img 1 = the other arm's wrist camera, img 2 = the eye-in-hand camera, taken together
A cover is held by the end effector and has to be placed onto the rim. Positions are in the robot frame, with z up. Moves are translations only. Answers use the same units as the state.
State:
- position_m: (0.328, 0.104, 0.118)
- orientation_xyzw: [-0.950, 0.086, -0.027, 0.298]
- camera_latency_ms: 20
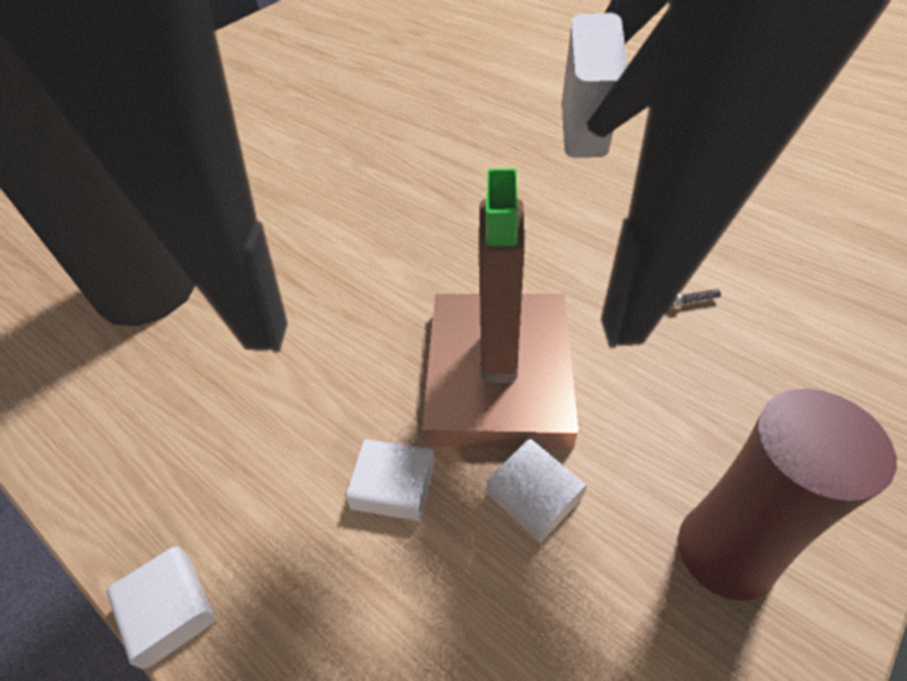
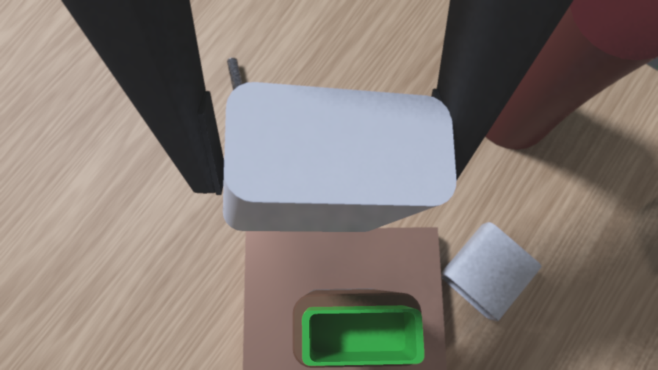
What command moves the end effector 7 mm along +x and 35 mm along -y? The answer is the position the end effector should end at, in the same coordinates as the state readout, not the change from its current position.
(0.335, 0.069, 0.118)
